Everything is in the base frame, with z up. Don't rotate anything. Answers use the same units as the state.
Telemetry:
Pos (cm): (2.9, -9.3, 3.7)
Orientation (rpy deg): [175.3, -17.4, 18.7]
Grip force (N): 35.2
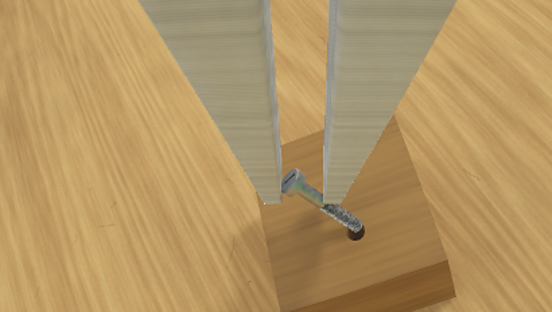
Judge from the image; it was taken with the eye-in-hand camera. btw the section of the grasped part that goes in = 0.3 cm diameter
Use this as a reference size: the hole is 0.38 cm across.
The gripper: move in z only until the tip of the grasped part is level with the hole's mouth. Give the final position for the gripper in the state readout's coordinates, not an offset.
(2.9, -9.3, 3.6)
